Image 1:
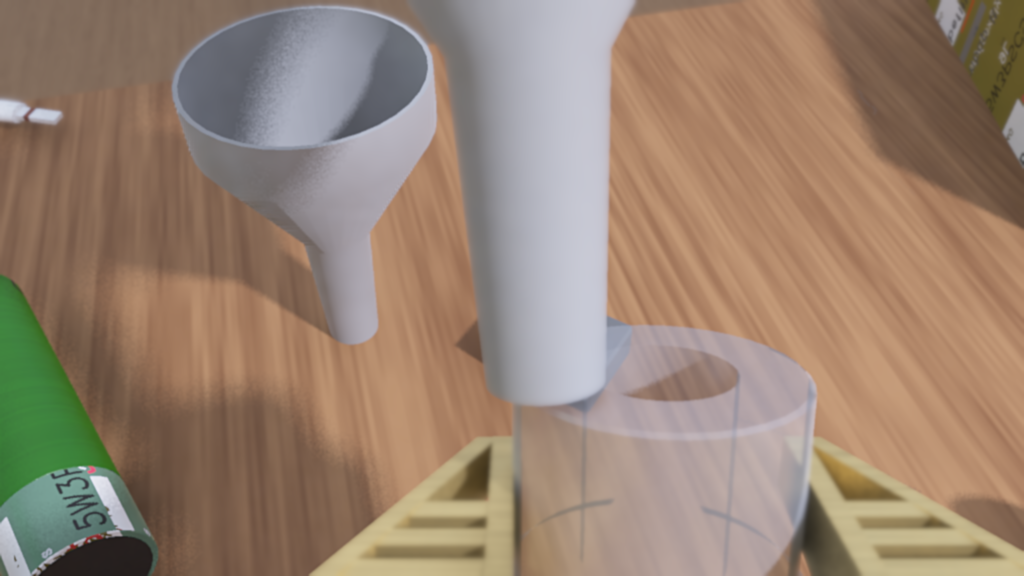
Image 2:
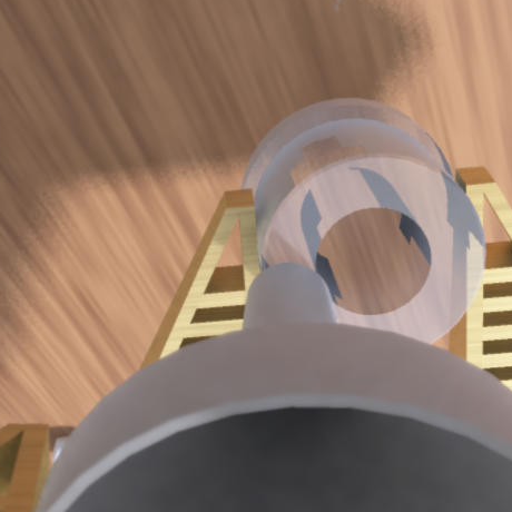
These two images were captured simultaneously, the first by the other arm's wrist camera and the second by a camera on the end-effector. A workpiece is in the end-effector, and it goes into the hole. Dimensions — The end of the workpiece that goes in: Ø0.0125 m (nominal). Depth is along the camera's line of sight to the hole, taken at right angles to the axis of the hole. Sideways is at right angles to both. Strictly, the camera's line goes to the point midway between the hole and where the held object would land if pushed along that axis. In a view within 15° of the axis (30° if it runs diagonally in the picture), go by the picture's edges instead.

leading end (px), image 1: [545, 380]
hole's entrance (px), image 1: [661, 371]
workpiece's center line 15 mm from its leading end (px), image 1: [535, 205]
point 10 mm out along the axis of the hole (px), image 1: [666, 261]
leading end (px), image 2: [288, 301]
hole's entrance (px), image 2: [373, 262]
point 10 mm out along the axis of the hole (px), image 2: [388, 293]
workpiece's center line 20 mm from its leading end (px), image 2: [293, 378]
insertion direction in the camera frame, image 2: [0.05, -0.33, 0.94]
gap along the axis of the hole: 1 mm
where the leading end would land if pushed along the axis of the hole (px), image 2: [287, 299]
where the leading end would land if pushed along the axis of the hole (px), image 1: [545, 387]
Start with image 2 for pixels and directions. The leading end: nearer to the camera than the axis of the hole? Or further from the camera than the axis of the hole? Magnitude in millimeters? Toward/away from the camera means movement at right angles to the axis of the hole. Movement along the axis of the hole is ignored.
1 mm further
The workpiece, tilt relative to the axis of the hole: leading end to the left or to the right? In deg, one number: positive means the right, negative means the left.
4
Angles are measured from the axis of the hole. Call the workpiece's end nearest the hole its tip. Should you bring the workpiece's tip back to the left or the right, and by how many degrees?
The left, 4°
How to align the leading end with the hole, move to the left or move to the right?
right
